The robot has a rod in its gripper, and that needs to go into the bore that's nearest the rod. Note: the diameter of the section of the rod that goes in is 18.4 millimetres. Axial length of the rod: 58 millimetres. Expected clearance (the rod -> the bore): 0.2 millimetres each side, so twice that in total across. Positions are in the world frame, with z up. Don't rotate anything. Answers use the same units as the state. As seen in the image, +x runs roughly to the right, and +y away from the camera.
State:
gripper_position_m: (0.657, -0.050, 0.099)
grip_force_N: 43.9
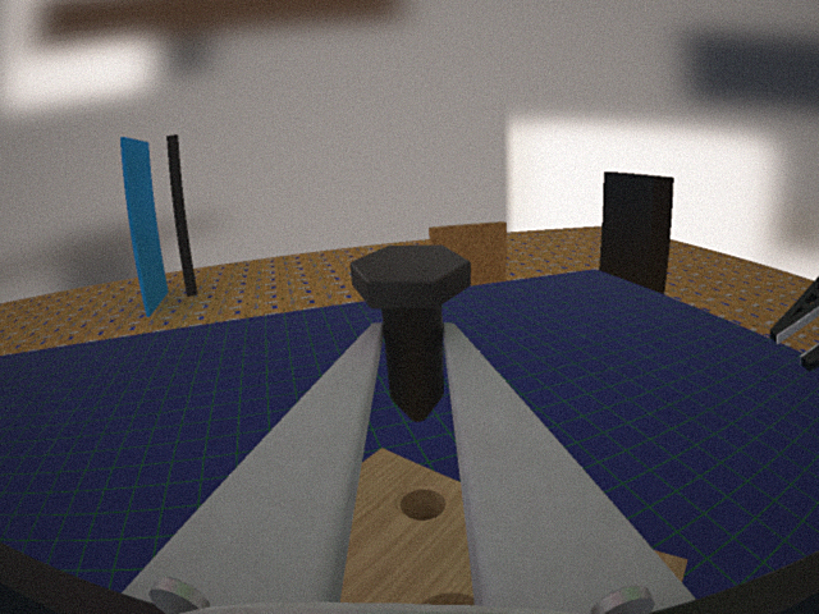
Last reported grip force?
43.9 N
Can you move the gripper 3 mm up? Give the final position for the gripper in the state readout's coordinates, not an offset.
(0.657, -0.050, 0.102)
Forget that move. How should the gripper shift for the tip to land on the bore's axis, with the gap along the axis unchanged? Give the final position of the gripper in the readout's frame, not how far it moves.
(0.657, -0.049, 0.099)
